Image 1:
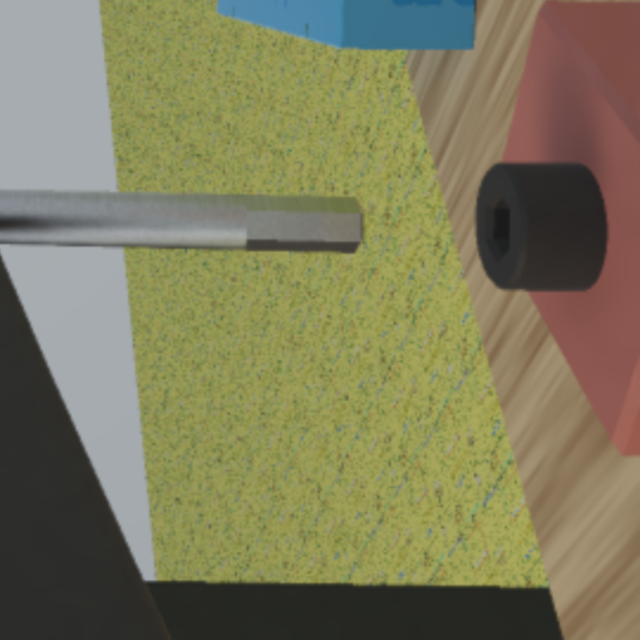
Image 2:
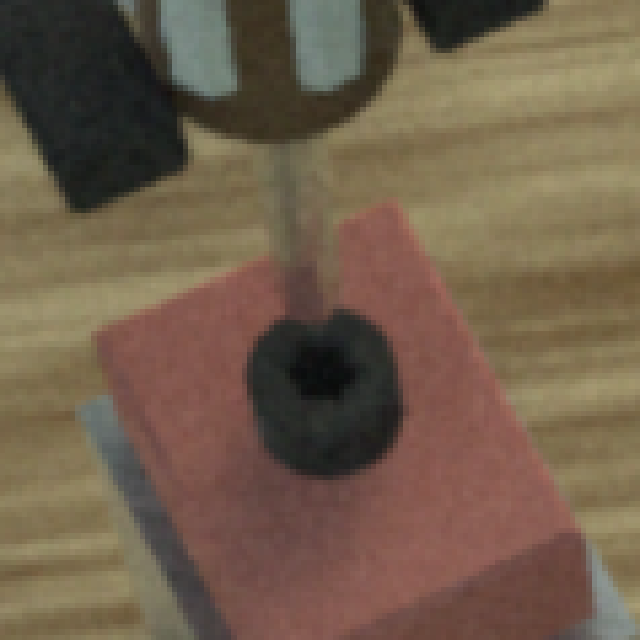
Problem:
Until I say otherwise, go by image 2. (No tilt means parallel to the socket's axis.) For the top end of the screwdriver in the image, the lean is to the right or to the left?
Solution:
right
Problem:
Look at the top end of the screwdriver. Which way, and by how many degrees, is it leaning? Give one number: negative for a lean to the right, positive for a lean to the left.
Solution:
-2°
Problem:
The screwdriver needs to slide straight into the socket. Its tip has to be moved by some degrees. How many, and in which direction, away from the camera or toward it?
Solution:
3 degrees, toward the camera.
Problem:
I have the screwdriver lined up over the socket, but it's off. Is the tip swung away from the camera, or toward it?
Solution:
Away from the camera.
